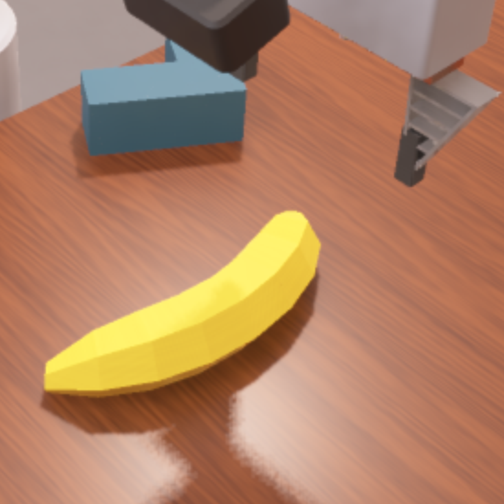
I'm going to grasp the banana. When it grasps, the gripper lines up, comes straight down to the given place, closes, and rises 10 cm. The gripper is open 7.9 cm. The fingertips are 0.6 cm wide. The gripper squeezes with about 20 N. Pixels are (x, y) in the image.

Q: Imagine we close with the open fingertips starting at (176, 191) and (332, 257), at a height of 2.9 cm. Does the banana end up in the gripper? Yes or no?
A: No
